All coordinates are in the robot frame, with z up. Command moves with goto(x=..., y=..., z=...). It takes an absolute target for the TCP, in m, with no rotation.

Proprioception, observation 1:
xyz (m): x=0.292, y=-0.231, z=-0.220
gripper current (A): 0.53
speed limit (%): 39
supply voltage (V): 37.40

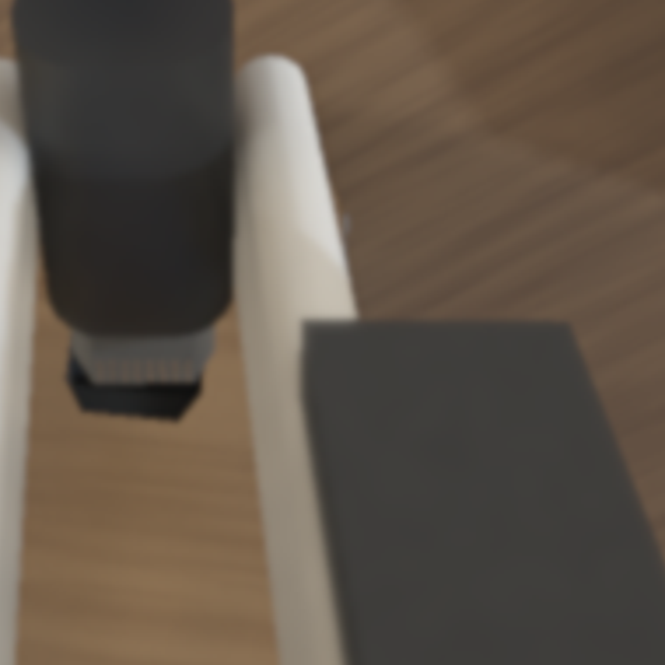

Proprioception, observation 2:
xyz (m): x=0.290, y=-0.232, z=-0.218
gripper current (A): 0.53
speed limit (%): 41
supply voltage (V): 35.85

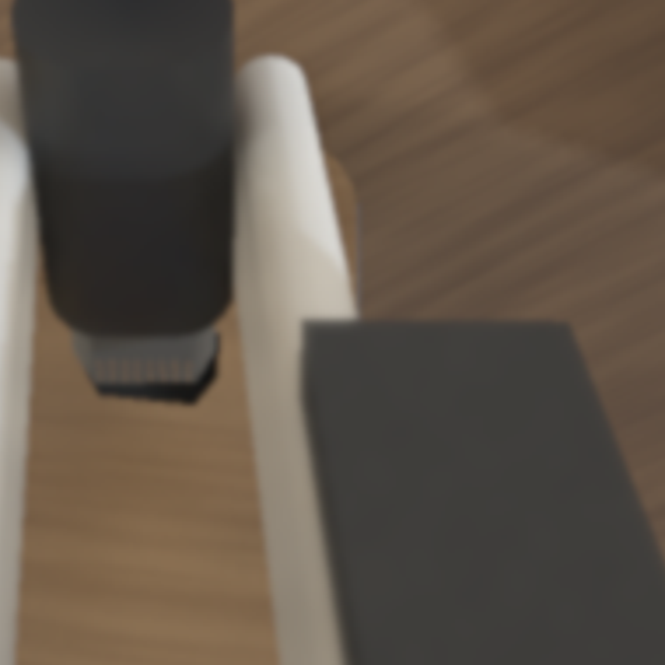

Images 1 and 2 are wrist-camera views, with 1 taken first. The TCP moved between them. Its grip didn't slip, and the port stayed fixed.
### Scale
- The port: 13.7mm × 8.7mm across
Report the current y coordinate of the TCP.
-0.232 m
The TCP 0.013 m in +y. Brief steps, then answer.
Now at x=0.290, y=-0.232, z=-0.218
Move by x=0.000, y=0.013, z=0.000
x: 0.290 + 0.000 = 0.290
y: -0.232 + 0.013 = -0.219
z: -0.218 + 0.000 = -0.218
Answer: goto(x=0.290, y=-0.219, z=-0.218)
